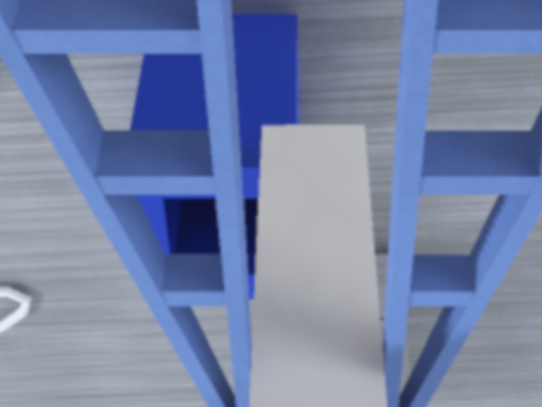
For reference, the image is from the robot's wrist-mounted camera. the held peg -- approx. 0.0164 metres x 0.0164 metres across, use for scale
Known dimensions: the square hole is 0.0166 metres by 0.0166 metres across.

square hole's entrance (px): (214, 237)
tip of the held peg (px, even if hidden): (313, 169)
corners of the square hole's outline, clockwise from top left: (162, 197), (259, 198), (262, 274), (172, 274)
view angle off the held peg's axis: 30°
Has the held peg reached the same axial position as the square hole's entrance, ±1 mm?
yes
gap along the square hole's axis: 1 mm
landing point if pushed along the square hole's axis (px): (313, 166)
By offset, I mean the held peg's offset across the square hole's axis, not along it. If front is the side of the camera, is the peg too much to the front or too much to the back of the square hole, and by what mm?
Too much to the front, 16 mm.
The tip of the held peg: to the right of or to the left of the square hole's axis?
right
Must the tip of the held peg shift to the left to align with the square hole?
yes
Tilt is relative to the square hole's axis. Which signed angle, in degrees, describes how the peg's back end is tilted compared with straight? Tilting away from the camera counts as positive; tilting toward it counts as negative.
-4°
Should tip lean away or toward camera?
toward
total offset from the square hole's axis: 23 mm
